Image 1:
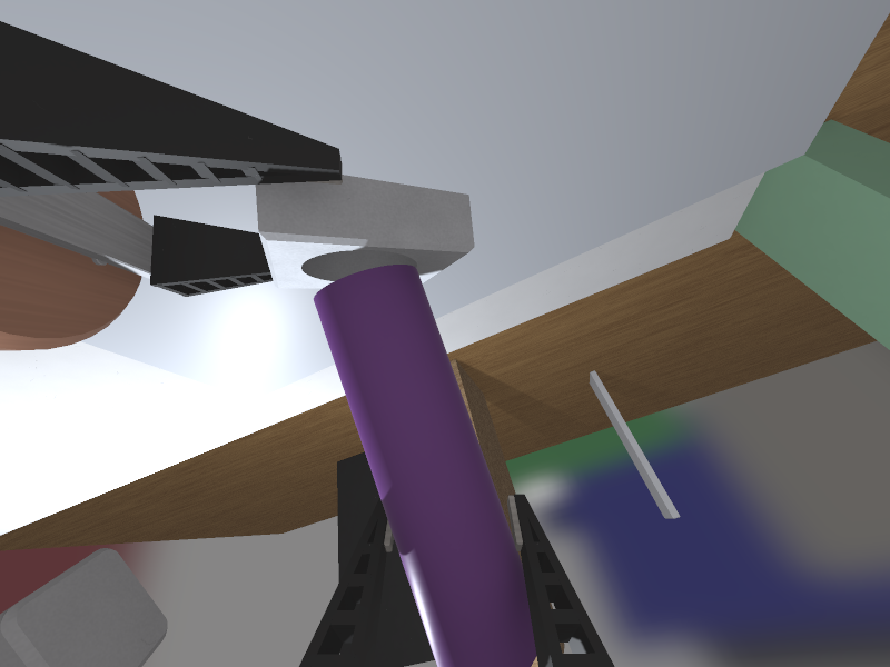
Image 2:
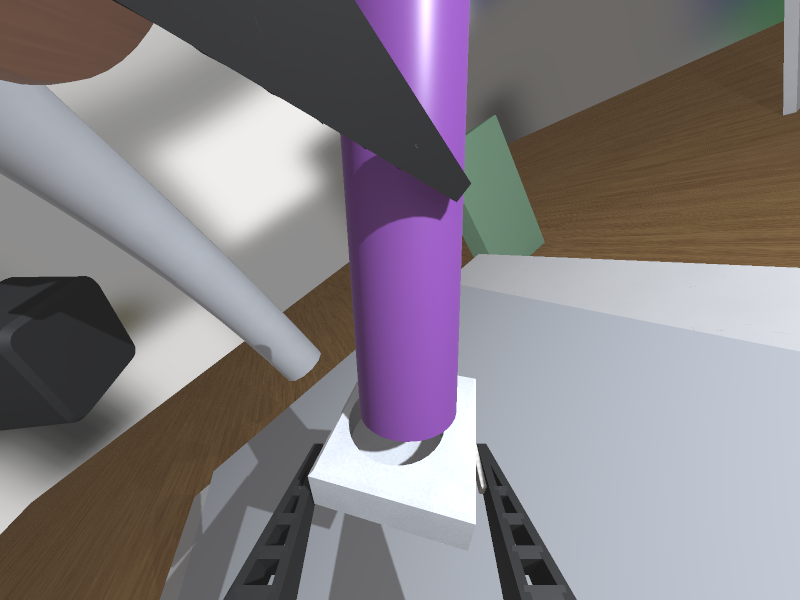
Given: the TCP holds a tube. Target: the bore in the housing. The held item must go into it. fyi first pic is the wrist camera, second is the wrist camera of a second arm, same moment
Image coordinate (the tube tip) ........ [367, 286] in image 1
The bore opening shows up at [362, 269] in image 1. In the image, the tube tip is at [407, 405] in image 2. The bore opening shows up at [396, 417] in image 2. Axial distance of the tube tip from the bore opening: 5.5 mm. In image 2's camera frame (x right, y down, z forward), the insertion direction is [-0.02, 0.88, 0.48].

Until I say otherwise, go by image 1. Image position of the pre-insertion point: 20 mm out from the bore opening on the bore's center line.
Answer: [366, 325]
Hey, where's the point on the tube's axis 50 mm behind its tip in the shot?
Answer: [413, 416]
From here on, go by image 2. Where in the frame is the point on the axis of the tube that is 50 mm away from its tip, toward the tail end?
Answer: [405, 284]
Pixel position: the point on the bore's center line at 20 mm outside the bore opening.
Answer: [397, 381]
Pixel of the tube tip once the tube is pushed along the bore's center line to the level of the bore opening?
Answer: [407, 415]
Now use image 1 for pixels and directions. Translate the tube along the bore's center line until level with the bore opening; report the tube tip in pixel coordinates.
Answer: [366, 272]
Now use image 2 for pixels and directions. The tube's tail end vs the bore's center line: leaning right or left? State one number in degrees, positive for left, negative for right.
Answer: 3
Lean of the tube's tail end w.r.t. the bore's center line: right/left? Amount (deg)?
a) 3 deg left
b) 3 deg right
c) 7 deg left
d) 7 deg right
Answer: a
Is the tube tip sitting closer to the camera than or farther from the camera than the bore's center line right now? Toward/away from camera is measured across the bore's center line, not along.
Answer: Farther
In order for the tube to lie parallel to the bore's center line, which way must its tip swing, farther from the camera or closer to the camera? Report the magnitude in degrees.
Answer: Farther, 14 deg
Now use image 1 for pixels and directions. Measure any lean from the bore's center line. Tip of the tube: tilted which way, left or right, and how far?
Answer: 14° to the left
